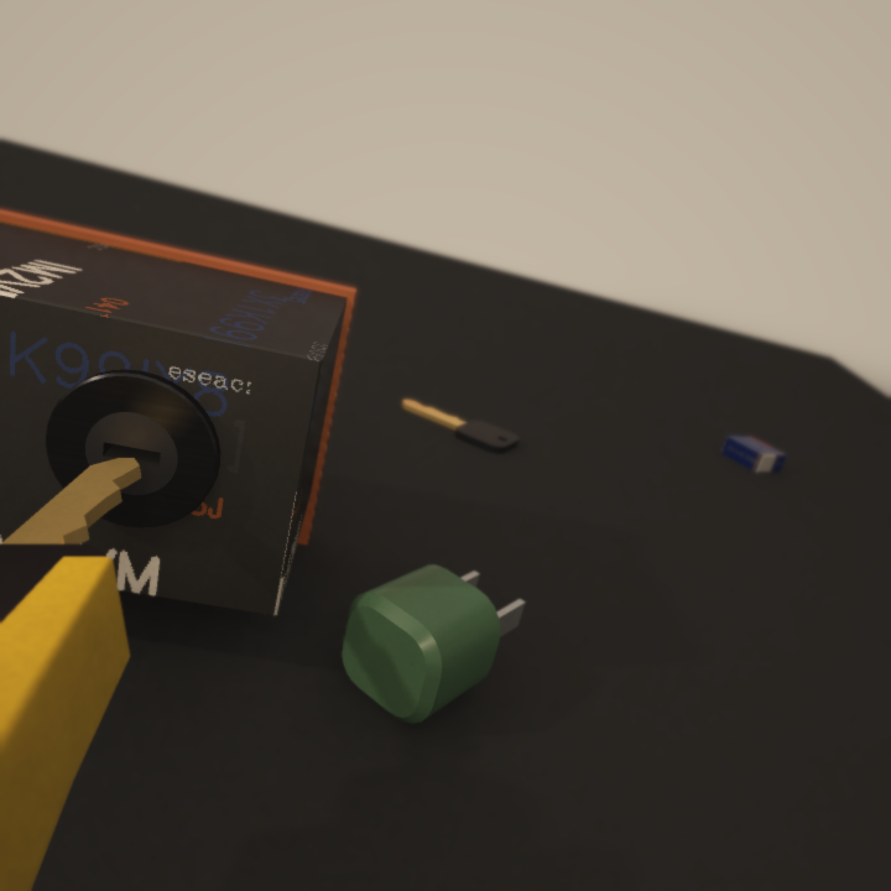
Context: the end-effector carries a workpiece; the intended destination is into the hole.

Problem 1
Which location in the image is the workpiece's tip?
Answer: (127, 464)
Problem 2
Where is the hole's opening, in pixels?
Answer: (131, 454)
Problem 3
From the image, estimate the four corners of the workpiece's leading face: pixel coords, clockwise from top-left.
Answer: (118, 458), (134, 458), (136, 470), (120, 470)
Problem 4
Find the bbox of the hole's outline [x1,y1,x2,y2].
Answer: [102, 441, 160, 466]
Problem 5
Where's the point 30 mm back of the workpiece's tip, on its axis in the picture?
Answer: (28, 559)
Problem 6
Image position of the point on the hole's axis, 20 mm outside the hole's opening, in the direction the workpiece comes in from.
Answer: (81, 510)
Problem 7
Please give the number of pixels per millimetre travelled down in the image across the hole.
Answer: 5.8
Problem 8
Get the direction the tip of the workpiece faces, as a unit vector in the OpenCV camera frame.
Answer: [0.00, -0.35, 0.94]
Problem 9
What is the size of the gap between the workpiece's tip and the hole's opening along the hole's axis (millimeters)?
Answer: 2 mm
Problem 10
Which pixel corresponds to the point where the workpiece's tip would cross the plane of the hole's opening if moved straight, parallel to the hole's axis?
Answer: (131, 459)
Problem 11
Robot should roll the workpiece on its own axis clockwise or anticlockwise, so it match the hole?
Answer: clockwise
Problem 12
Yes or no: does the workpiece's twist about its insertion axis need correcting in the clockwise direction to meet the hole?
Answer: Yes
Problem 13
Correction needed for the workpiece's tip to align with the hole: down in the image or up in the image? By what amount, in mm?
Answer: up, 1 mm
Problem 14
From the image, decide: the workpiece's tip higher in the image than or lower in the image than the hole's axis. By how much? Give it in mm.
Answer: lower, 1 mm
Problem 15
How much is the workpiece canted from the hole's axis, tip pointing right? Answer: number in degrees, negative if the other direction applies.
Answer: 3
